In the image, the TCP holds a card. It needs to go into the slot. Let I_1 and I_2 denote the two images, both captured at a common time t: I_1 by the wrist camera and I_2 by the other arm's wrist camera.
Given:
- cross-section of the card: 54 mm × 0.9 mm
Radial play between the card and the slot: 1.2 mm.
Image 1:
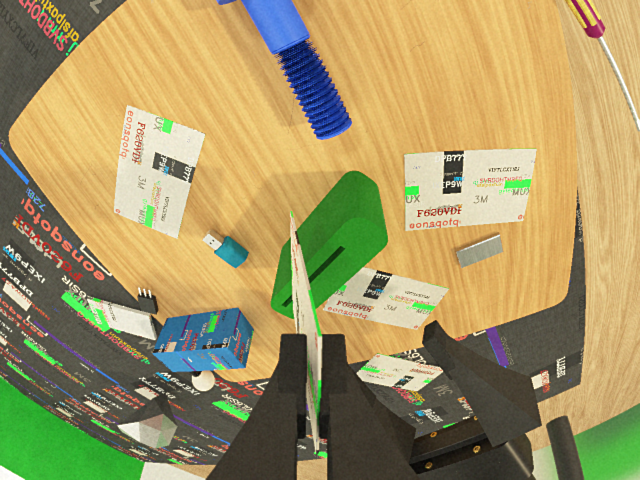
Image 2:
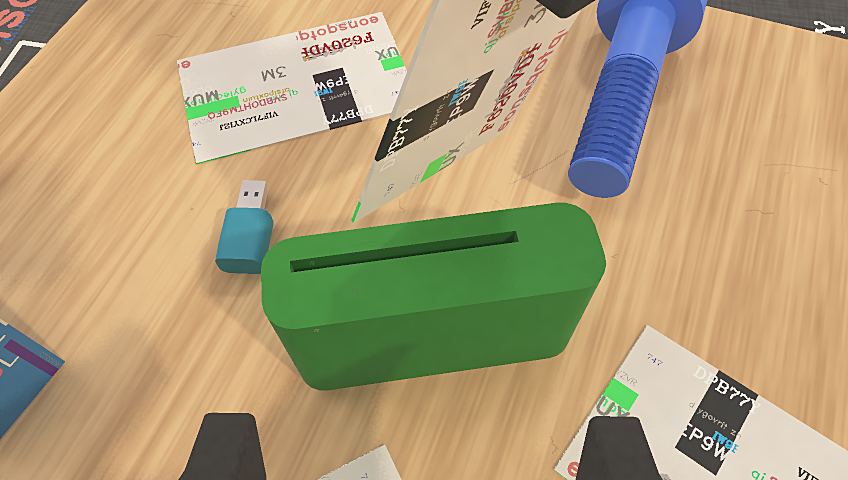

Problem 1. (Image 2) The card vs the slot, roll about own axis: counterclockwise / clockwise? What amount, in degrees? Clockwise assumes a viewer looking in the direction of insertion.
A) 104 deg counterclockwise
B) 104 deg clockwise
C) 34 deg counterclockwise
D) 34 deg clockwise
C
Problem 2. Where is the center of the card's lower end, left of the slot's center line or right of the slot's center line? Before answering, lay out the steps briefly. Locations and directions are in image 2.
Leading end at [434, 172], slot at [404, 251]
Gap along the axis ≈ 7.6 mm
Pushed straight in, it lands at [434, 189]
Its miss has a component of 31.9 px right
Scale that way ≈ 3.96 px/mm
Offset = 31.9 / 3.96 = 8.1 mm
Answer: right
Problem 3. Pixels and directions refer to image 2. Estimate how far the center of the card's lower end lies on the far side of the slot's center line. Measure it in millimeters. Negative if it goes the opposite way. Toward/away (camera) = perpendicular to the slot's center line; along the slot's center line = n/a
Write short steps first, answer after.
Image 2: leading end at [434, 172], slot at [404, 251]
Image 1: leading end at [292, 263], slot at [310, 279]
Let g be the gap along the axis, d the offset away from image 2's camera, and s the offset to the right in image 2
s ≈ 8.1 mm
In image 2 it looks 19.0 mm out along the axis: 0.48 g + 0.87 d - 0.05 s = 19.0
In image 1 it looks -6.9 mm out along the axis: 0.7 g - 0.43 d - 0.57 s = -6.9
Solving: g = 7.8 mm, d = 18.0 mm
Answer: +18.0
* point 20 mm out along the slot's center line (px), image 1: [307, 307]
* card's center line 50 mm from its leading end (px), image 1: [303, 329]
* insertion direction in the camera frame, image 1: [0.06, -0.63, 0.78]
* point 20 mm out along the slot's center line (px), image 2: [401, 207]
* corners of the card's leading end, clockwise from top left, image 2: [355, 218], [499, 131], [501, 134], [357, 220]
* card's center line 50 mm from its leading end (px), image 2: [517, 15]
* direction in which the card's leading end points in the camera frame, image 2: [-0.28, 0.49, 0.83]
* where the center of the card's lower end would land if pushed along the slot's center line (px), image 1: [294, 253]
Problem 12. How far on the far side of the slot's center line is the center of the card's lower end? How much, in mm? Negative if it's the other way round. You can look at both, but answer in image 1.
-16.8
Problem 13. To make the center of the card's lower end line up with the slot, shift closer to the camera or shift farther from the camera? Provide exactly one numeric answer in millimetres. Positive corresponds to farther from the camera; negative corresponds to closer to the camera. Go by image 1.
+16.8
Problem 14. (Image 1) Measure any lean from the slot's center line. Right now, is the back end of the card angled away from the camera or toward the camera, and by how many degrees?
Toward the camera, 15 degrees
